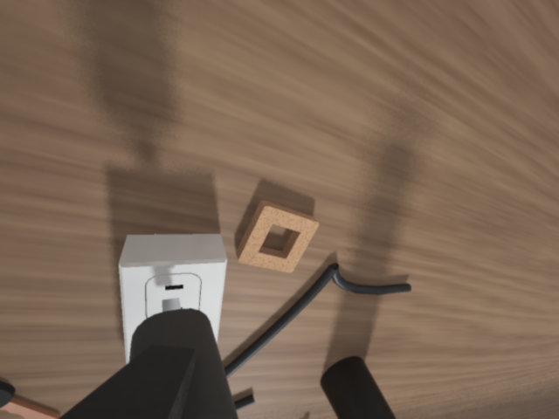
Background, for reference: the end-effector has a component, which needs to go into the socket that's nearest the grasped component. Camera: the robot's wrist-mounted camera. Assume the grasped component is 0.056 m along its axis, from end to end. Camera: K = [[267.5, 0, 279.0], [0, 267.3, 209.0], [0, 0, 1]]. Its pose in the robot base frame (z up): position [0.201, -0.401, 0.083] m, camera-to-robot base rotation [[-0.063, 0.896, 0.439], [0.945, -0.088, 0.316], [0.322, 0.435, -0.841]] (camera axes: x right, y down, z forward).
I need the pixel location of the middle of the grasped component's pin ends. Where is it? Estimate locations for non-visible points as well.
(170, 313)
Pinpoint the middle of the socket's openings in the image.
(173, 299)
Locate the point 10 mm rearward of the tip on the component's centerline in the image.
(172, 330)
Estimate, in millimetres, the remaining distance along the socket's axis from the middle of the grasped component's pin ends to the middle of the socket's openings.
8.1 mm
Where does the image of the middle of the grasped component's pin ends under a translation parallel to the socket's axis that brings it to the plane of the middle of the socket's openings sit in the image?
(170, 299)
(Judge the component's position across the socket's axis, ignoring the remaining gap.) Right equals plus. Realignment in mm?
1.2 mm
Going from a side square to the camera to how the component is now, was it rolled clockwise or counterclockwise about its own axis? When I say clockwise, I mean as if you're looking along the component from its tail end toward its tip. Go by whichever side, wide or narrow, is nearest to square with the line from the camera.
clockwise
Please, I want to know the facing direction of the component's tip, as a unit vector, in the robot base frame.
[0.16, -0.09, -0.98]
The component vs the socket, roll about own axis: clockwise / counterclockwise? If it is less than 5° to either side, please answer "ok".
ok
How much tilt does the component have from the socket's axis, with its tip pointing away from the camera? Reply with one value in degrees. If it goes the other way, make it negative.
9.8
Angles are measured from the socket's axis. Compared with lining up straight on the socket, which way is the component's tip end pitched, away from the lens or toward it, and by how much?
Away from the lens, 9.8°
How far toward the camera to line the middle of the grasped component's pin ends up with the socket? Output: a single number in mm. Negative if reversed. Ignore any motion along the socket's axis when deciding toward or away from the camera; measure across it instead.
-0.1
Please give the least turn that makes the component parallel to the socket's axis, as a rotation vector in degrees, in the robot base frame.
[5, 9, 0]
